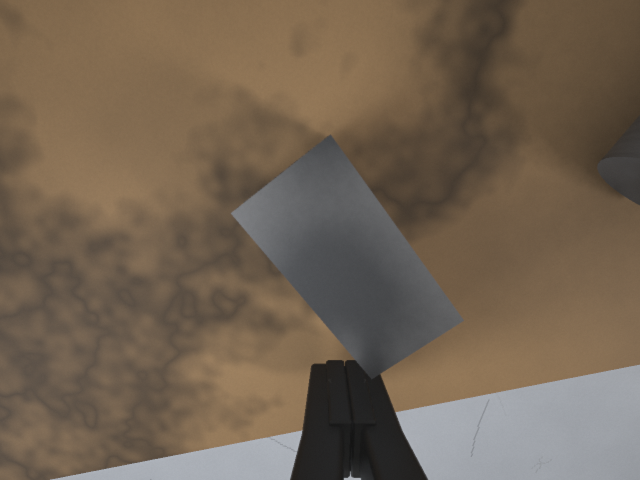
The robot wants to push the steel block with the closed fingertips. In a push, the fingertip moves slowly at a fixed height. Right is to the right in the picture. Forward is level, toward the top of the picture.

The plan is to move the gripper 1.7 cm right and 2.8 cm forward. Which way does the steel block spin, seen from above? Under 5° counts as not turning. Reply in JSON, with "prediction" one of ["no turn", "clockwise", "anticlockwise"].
{"prediction": "anticlockwise"}
